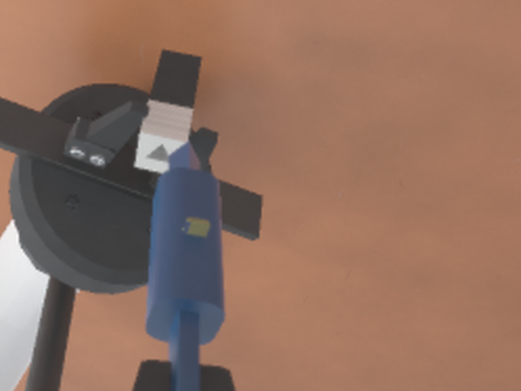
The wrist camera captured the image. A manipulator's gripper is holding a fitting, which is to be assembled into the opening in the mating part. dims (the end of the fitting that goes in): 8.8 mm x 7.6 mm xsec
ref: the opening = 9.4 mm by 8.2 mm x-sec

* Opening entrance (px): [160, 155]
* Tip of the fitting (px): [185, 150]
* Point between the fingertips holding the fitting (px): [184, 366]
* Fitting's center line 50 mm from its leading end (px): [183, 329]
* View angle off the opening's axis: 48°
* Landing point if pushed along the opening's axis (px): [191, 116]
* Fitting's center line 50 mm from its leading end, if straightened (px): [157, 319]
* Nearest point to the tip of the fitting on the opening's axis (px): [152, 188]

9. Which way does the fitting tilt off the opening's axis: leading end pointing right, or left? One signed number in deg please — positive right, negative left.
-7

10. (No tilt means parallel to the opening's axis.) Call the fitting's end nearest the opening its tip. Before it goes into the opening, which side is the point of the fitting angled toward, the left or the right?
It's angled toward the left.

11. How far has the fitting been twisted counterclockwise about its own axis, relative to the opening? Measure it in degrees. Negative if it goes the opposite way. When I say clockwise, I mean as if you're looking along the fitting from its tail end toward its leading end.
-3

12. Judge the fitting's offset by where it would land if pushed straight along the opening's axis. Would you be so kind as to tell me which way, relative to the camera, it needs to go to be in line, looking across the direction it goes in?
Away from the camera

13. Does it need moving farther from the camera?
Yes.
